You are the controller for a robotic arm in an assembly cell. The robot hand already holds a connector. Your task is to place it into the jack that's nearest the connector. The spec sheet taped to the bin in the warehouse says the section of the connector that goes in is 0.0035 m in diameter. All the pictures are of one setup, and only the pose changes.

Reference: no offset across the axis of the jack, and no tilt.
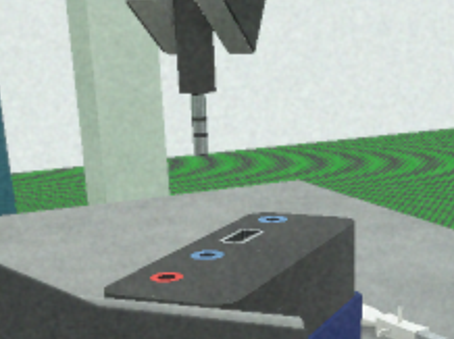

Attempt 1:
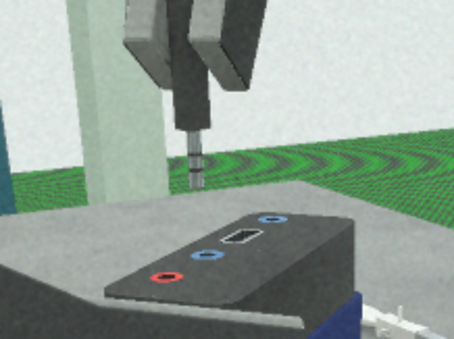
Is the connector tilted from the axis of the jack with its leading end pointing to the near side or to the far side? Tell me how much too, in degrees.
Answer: 0°
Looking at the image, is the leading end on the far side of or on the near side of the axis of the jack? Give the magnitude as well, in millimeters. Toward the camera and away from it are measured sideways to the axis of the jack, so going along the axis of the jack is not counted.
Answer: far side, 2 mm
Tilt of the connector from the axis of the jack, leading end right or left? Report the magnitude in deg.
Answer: 0°
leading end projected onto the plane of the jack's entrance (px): (200, 253)
